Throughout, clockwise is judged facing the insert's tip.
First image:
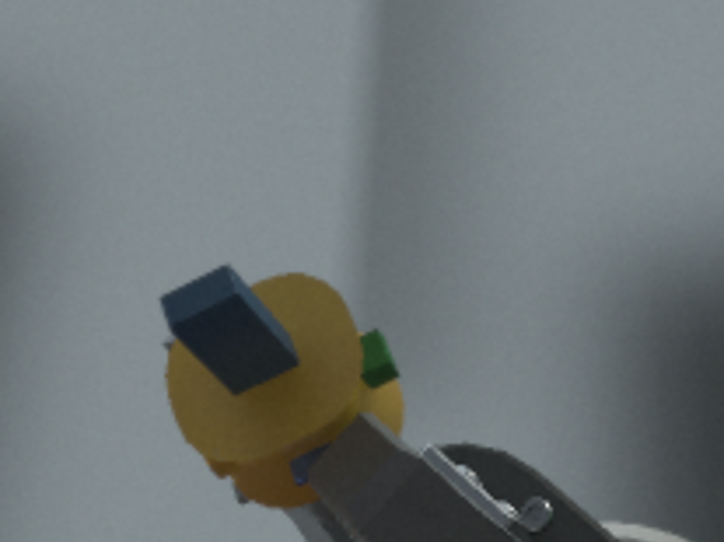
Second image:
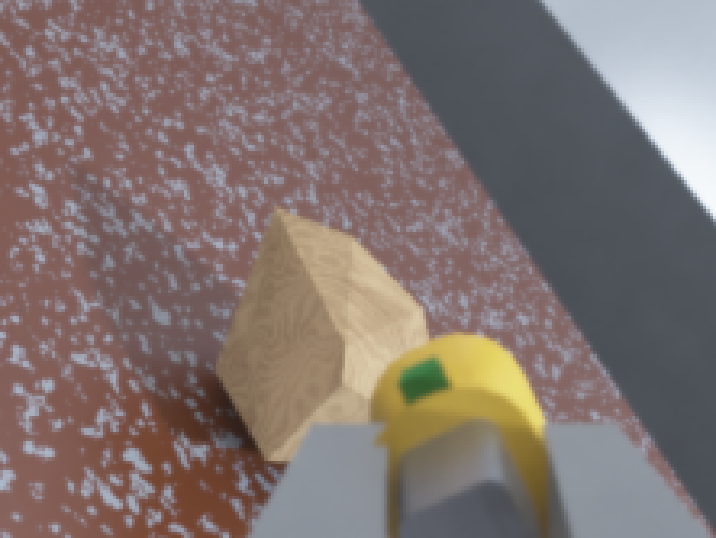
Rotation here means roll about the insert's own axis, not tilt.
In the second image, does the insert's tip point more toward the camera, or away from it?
away

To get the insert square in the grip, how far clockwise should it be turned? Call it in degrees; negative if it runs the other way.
-25
